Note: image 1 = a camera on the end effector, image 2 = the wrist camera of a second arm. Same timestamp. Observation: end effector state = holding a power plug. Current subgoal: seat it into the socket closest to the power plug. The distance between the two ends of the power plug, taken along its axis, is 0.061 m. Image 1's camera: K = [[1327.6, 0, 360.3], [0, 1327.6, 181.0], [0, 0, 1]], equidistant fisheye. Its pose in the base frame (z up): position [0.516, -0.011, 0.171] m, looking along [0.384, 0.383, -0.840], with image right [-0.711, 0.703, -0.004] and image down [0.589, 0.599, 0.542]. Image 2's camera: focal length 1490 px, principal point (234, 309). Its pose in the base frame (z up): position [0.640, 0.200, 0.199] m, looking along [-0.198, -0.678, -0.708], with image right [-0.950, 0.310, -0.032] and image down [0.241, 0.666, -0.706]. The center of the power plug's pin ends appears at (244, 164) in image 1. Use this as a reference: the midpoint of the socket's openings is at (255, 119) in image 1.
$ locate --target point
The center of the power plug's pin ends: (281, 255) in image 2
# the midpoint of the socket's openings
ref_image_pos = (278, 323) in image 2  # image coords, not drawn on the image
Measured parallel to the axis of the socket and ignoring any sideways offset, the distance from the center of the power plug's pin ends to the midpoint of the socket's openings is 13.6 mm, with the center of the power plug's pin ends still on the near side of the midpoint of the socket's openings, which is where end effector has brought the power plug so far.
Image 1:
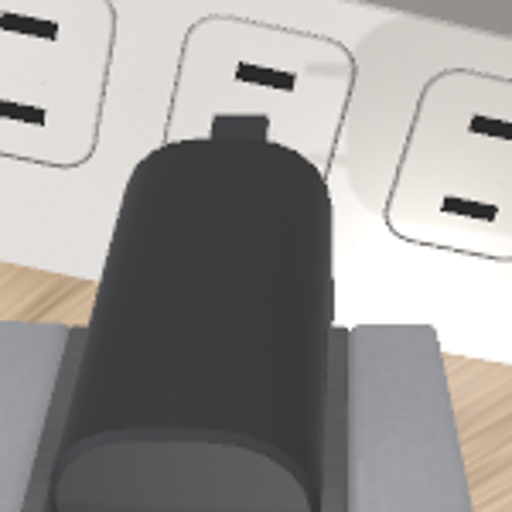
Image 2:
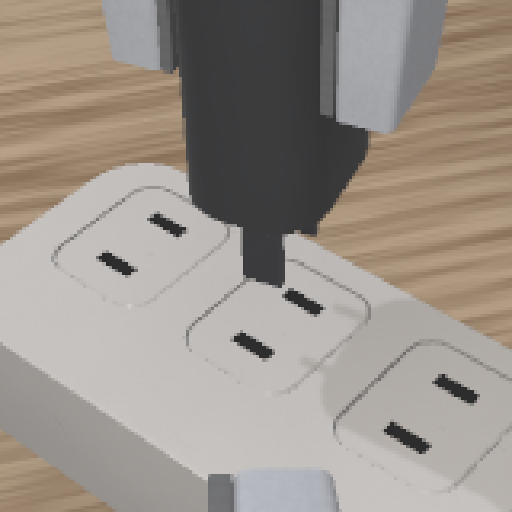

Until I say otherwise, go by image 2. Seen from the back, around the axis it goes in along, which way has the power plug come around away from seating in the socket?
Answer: Counterclockwise
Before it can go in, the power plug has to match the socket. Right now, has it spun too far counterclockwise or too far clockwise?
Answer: counterclockwise
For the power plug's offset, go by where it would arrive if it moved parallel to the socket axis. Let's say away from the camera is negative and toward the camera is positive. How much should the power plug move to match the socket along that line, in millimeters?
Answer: +1.7 mm
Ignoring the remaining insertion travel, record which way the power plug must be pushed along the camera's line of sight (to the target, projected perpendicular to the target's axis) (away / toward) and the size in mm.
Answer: Toward, 1.7 mm
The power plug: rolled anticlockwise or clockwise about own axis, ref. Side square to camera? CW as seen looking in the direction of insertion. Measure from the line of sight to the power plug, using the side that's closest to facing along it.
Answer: Clockwise
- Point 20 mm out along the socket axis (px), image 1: (242, 207)
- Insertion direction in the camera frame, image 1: [0.00, -0.54, 0.84]
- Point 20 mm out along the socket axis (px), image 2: (277, 232)
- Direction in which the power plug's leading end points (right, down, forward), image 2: [0.04, 0.70, 0.71]
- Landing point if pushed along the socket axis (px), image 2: (282, 316)
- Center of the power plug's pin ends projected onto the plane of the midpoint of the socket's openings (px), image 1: (253, 107)
